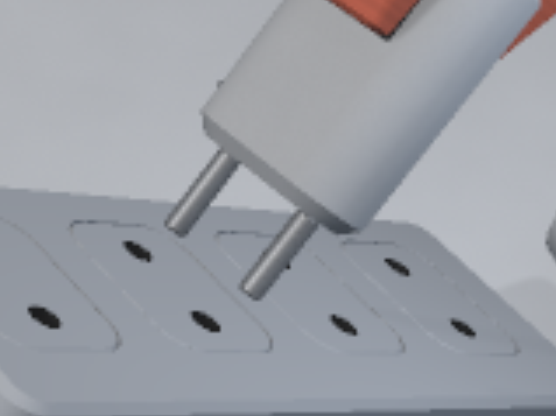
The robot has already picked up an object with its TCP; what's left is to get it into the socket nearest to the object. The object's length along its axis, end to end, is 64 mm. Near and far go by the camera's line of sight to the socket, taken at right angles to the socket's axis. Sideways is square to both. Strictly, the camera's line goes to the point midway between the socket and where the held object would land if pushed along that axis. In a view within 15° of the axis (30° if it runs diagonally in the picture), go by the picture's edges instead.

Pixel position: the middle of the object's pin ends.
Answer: (210, 262)

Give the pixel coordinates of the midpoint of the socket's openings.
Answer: (171, 285)

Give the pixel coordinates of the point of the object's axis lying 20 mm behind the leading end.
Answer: (287, 162)

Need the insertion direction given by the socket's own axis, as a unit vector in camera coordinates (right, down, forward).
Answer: [-0.43, 0.74, 0.52]

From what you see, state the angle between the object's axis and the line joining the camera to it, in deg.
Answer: 85

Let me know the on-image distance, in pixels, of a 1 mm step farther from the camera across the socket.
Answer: 2.3

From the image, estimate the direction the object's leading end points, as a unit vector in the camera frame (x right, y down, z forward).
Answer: [-0.57, 0.77, 0.27]

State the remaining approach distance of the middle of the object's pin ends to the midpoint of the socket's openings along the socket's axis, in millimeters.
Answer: 8 mm

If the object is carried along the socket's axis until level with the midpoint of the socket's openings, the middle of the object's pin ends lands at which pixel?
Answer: (185, 301)

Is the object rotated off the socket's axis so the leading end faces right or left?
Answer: left

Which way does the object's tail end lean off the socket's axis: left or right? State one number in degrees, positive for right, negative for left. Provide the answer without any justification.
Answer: 5

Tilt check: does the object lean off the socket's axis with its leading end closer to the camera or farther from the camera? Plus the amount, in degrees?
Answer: 16° closer

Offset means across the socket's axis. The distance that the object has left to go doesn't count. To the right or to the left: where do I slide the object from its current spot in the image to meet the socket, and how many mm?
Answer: To the left, 3 mm

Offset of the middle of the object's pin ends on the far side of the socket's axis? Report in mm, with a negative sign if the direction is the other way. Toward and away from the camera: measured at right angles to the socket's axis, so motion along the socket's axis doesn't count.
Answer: -3

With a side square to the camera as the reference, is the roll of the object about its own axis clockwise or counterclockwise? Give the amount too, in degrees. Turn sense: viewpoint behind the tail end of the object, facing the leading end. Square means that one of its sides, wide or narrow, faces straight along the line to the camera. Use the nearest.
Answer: 33° clockwise
